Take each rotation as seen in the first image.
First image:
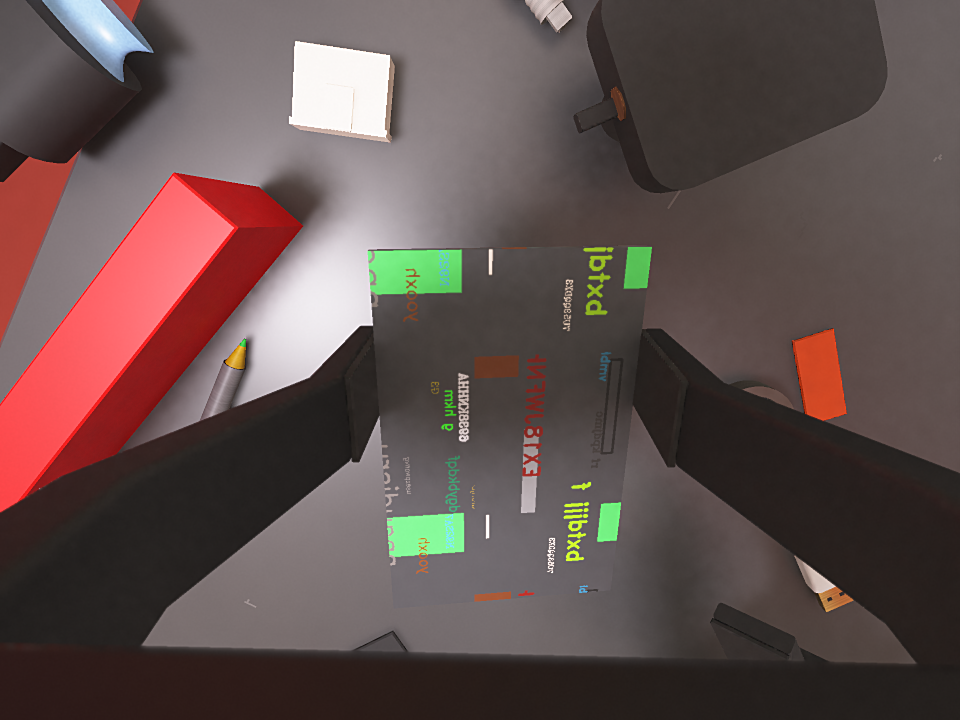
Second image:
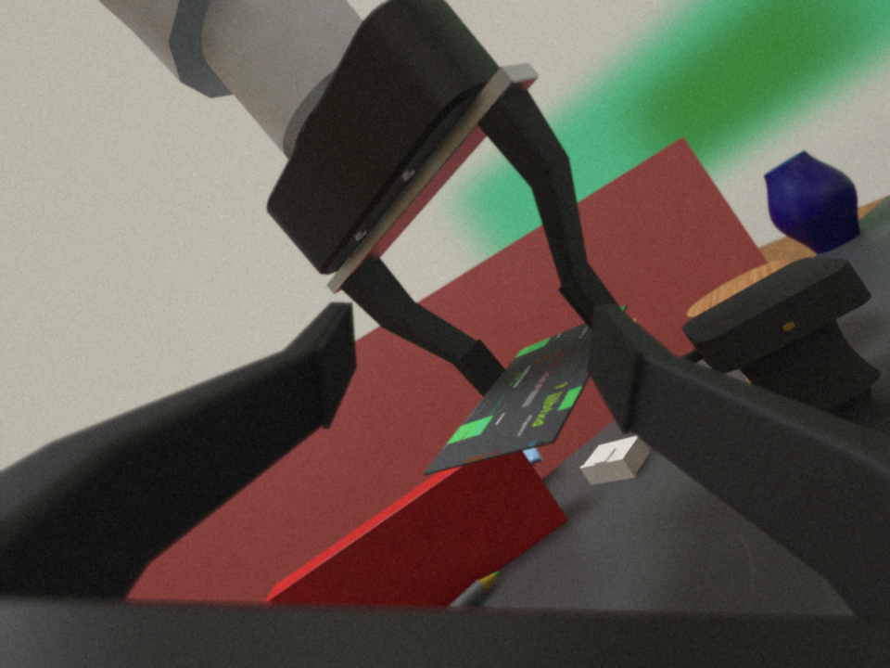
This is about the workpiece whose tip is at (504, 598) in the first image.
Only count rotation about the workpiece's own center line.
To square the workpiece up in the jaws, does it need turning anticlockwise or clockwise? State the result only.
clockwise
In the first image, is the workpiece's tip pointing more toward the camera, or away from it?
away
